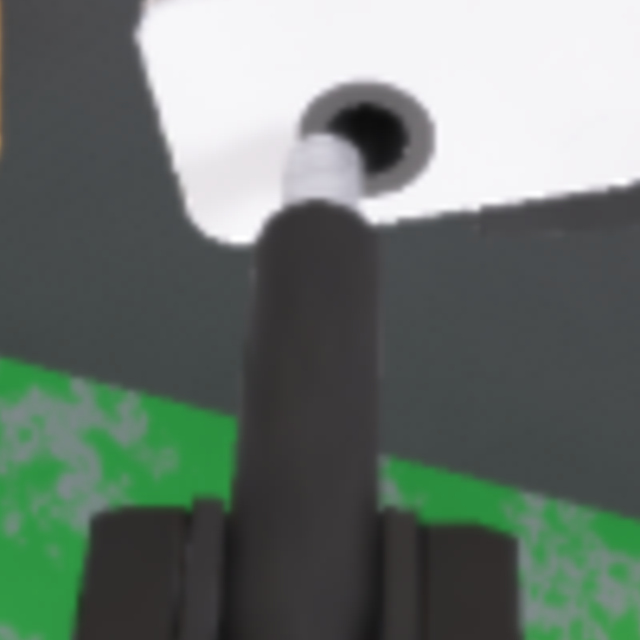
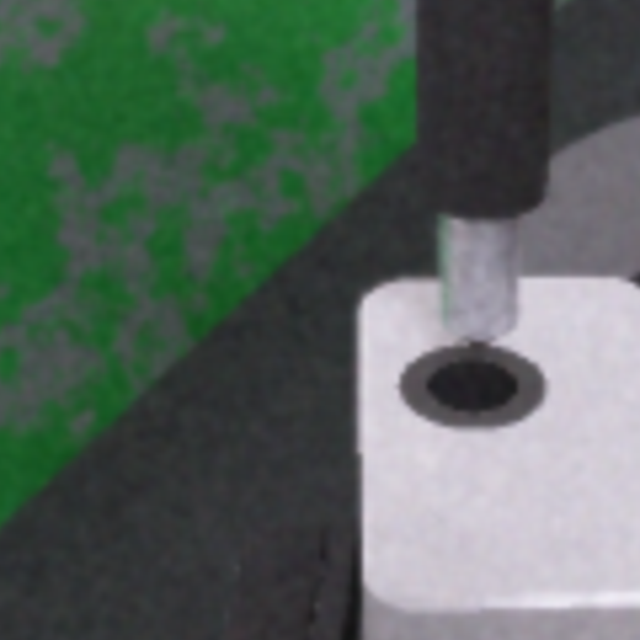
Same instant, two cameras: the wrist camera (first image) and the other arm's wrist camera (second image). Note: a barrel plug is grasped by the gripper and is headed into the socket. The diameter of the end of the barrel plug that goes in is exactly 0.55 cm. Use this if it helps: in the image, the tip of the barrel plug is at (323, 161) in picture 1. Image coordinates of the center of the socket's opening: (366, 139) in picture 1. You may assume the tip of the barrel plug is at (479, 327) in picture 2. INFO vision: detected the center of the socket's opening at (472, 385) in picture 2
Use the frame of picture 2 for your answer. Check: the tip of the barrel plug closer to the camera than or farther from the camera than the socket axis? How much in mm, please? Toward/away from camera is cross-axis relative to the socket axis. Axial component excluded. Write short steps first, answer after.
Picture 2: tip at (479, 327), socket at (472, 385)
Picture 1: tip at (323, 161), socket at (366, 139)
Let g be the gap along the axis, d the offset away from picture 2's camera, and s the offset to the right in picture 2
s ≈ 0.3 mm
In picture 2 it looks 3.9 mm out along the axis: 0.82 g + 0.57 d = 3.9
In picture 1 it looks -2.9 mm across the axis (right is positive): -0.98 d - 0.18 s = -2.9
Solving: g = 2.7 mm, d = 2.9 mm
Final answer: farther, 2.9 mm
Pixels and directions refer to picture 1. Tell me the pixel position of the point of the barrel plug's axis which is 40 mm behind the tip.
(302, 558)
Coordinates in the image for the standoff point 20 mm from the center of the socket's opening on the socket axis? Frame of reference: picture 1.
(357, 309)
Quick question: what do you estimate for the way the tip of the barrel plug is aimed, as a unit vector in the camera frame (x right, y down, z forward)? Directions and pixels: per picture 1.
[0.03, -0.51, 0.86]
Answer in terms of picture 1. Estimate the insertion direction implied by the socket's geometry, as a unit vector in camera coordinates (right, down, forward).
[0.05, -0.51, 0.86]
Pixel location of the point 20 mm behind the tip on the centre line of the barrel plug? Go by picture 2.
(484, 64)
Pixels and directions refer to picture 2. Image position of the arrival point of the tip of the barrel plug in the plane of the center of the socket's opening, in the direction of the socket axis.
(478, 361)
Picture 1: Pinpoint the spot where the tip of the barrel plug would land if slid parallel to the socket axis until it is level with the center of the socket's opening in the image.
(324, 139)
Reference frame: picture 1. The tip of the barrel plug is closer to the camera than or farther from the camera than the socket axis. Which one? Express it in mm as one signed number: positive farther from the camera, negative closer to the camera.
0.3
